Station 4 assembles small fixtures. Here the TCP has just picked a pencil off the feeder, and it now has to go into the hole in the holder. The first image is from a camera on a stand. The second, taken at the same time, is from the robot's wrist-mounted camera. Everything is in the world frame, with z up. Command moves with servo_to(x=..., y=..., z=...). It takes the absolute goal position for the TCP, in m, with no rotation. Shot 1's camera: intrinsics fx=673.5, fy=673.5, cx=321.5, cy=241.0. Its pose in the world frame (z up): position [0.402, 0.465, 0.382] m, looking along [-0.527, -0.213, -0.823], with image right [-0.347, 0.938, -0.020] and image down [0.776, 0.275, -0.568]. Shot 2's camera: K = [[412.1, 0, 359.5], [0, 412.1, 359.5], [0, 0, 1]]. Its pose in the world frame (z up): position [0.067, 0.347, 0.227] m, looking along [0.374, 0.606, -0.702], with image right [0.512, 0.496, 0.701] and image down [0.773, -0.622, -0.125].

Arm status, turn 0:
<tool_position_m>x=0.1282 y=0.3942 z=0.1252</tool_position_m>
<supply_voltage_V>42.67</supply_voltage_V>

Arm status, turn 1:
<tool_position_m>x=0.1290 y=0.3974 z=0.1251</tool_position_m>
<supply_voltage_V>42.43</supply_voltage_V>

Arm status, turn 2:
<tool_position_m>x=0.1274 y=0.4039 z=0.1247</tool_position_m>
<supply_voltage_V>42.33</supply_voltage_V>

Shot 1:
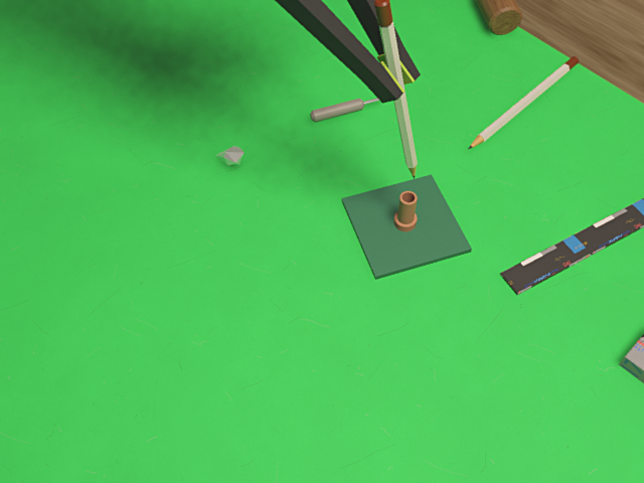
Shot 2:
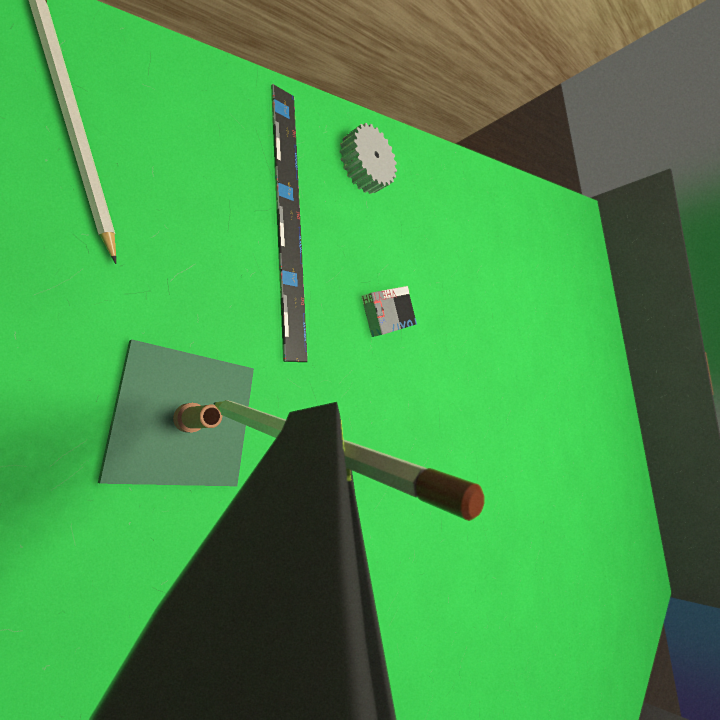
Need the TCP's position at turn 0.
x=0.1282 y=0.3942 z=0.1252

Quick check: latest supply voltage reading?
42.33 V

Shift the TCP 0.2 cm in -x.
servo_to(x=0.1254, y=0.4039, z=0.1247)
